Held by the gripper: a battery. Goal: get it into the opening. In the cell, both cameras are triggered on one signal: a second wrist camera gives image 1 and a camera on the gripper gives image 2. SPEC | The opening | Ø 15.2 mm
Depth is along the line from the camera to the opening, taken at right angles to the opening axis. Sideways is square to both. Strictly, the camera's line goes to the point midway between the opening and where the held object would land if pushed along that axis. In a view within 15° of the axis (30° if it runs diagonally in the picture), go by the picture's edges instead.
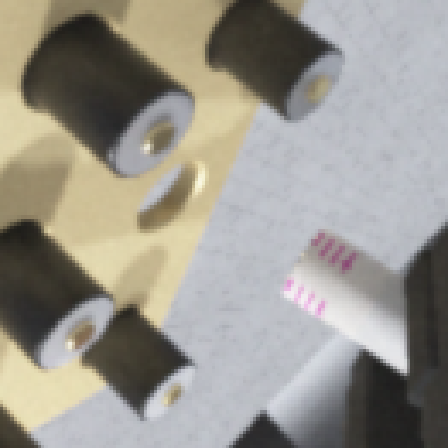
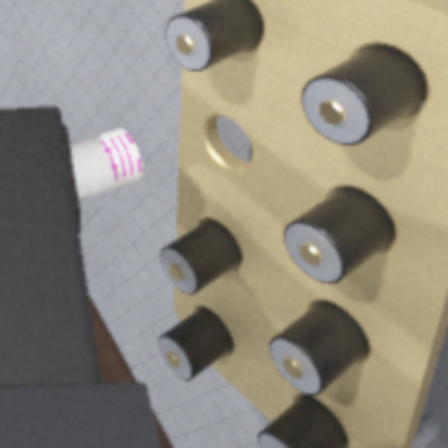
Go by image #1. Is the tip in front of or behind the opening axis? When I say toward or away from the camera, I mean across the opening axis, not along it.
Behind
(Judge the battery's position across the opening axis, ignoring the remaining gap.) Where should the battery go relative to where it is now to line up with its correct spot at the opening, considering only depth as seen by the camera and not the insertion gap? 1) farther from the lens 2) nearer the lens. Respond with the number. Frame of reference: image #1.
2
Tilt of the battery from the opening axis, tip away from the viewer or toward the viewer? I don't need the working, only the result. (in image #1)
Toward
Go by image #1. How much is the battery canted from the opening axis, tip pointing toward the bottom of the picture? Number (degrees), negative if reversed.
8
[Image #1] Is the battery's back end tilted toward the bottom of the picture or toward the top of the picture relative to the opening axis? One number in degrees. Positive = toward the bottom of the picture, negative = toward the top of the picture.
-8
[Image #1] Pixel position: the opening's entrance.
(171, 197)
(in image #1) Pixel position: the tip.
(303, 259)
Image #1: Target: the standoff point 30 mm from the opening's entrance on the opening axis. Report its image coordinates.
(290, 302)
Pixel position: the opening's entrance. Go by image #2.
(226, 142)
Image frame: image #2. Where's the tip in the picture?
(128, 154)
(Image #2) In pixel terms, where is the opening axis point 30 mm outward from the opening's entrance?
(143, 189)
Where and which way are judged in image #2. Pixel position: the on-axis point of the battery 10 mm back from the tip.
(94, 165)
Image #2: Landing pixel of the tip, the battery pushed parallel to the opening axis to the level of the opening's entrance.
(192, 121)
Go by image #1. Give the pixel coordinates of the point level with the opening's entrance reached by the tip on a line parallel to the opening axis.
(213, 182)
